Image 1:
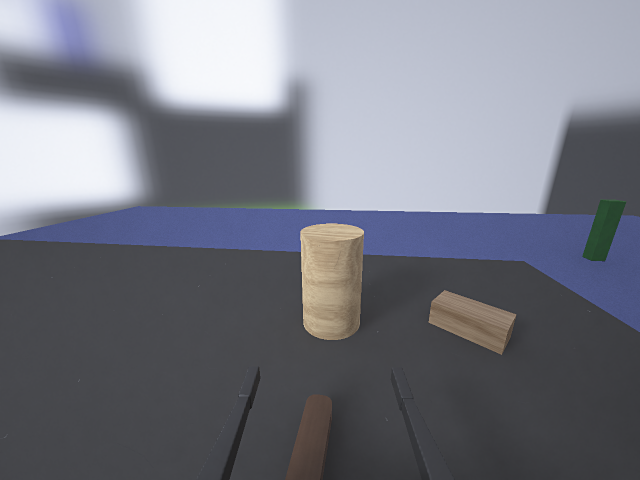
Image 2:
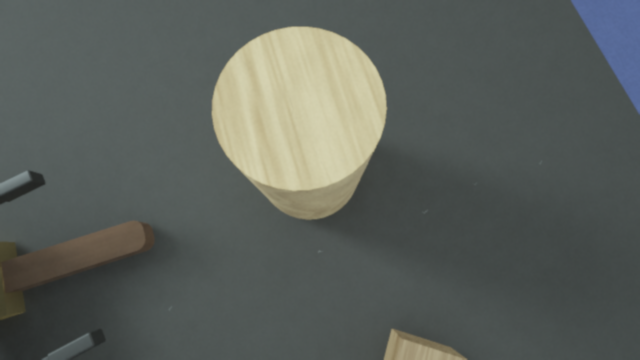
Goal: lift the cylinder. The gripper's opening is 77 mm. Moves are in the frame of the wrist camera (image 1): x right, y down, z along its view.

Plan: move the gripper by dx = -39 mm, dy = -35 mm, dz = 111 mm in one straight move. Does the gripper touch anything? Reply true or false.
true

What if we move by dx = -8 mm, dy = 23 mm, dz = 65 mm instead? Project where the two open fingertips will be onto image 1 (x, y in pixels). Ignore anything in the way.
(269, 359) and (360, 360)

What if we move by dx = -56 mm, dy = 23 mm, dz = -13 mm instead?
(151, 426) and (293, 428)

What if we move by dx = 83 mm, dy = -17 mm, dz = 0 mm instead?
(401, 344) and (533, 345)

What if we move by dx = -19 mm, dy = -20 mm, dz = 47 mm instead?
(249, 314) and (348, 315)
